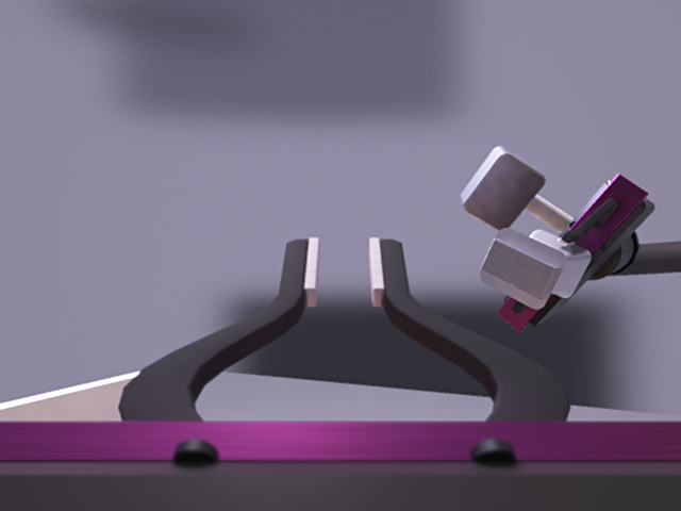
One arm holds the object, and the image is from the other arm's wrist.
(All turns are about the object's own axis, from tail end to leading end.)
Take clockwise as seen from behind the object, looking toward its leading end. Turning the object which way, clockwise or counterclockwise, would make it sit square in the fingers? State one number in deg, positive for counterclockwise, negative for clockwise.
+14.5
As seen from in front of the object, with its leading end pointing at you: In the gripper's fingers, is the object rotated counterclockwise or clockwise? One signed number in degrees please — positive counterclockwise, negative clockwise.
+14.5
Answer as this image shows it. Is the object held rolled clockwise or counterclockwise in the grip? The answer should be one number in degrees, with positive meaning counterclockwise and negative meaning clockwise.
+14.5
